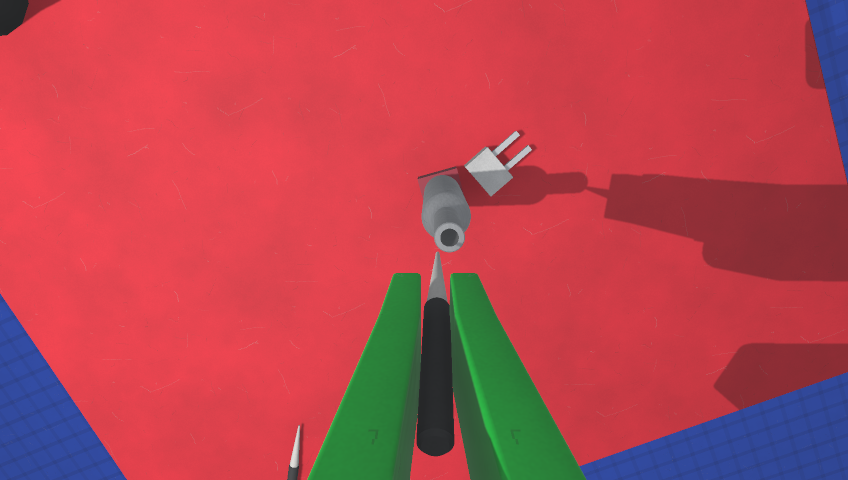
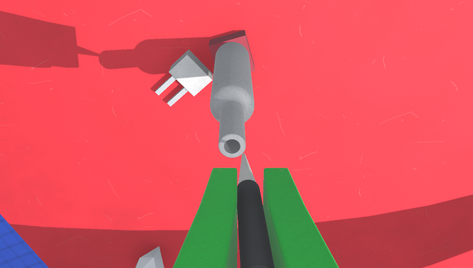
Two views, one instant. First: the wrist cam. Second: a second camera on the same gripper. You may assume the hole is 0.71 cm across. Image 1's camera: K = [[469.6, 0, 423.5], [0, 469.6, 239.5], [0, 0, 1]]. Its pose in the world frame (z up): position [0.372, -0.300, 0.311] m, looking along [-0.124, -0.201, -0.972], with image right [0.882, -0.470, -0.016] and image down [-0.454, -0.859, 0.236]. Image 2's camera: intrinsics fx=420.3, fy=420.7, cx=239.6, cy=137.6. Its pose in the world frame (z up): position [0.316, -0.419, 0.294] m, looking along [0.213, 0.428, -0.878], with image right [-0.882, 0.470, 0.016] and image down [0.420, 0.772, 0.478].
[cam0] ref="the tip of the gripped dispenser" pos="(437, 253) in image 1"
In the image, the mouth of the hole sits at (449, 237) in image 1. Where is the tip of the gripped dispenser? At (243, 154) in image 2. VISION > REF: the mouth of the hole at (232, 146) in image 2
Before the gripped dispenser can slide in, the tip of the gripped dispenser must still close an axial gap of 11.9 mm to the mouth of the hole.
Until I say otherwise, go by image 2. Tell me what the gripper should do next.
Swing the gripped dispenser's tail end 12° further from the camera, pivoting on its tip. Shift the gripped dispenser 4.7 mm to the left and 2.8 mm further from the camera. Then slide it straight in.
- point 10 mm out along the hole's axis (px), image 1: (450, 244)
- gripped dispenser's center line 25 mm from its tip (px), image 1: (437, 289)
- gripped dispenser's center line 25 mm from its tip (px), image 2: (246, 178)
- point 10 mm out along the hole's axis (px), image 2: (232, 158)
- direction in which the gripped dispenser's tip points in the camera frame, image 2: [-0.03, -0.29, 0.96]
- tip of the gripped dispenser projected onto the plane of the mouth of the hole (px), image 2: (242, 140)
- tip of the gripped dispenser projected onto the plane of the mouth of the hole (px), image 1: (437, 245)
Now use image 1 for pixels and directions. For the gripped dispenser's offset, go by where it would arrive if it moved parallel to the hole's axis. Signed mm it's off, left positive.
4.7 mm
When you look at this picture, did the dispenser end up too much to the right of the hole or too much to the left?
left
